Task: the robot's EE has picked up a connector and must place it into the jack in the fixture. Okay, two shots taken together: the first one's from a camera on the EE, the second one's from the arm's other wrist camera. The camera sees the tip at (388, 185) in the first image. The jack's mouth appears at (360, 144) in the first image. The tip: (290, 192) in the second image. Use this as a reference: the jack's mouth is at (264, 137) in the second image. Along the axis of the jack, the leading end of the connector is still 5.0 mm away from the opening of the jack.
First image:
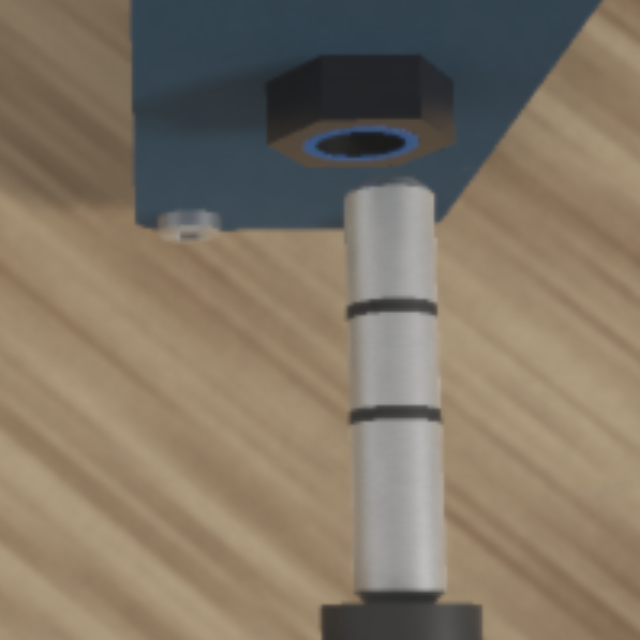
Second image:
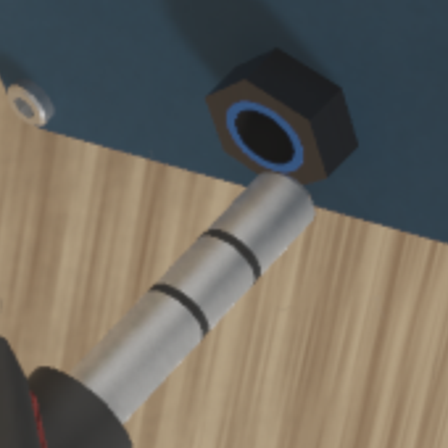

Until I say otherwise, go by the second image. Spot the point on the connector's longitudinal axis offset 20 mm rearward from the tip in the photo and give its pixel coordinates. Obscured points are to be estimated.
(154, 335)

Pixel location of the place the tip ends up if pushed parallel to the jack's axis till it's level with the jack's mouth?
(323, 158)

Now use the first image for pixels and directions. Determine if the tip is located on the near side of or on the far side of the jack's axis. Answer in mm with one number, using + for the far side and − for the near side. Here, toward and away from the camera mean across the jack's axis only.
-6

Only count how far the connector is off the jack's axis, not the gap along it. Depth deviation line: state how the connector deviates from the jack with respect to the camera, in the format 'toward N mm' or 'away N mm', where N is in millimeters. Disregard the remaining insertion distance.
toward 6 mm

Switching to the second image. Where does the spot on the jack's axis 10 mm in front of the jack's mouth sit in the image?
(198, 202)

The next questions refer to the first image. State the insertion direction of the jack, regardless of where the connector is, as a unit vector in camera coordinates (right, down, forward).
[0.00, -0.99, 0.15]

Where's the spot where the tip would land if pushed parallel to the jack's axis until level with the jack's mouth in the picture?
(386, 118)

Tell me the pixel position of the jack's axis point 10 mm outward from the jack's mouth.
(363, 272)

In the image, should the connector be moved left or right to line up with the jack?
Left
